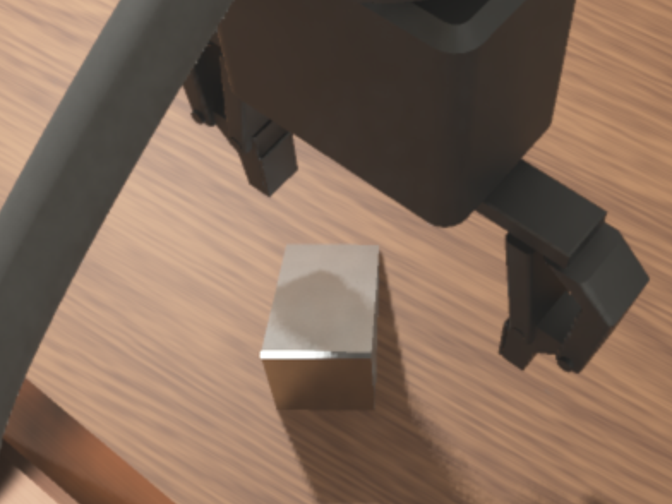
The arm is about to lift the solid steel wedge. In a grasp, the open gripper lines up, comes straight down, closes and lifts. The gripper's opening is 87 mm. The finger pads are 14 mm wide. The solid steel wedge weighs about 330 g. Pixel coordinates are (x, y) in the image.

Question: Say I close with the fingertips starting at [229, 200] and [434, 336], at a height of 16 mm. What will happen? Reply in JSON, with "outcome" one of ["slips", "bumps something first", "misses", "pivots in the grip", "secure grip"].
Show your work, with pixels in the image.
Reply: Way in: clear.
The fingers overlap it by 9 mm from their tips.
They meet a corner or a slope.
That's too steep for friction to hold.
Answer: {"outcome": "slips"}
